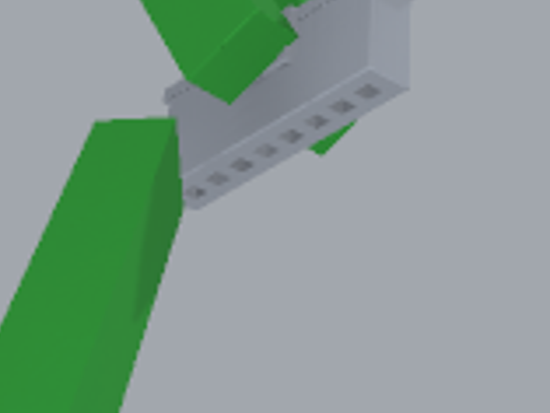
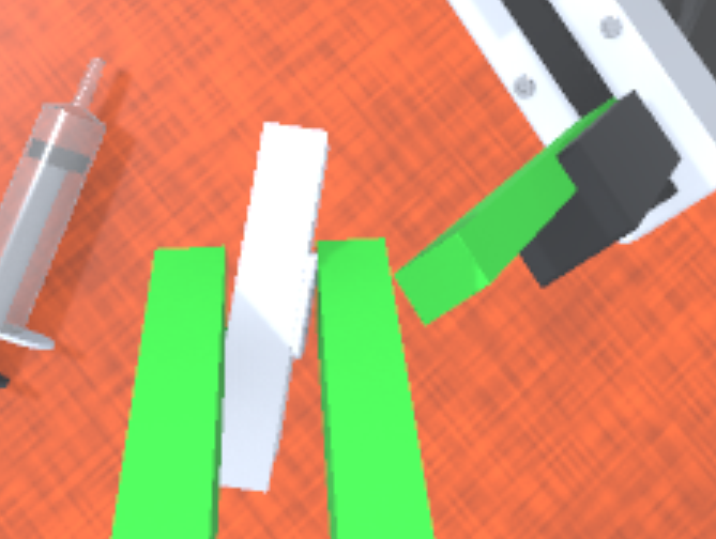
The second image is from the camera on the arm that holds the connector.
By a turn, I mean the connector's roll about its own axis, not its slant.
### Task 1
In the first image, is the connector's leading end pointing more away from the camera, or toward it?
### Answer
toward
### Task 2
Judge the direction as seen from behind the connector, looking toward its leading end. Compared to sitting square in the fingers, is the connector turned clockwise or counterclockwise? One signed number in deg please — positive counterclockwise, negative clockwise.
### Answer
-11
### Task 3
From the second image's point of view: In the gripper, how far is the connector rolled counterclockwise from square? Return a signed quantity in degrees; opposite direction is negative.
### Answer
-11
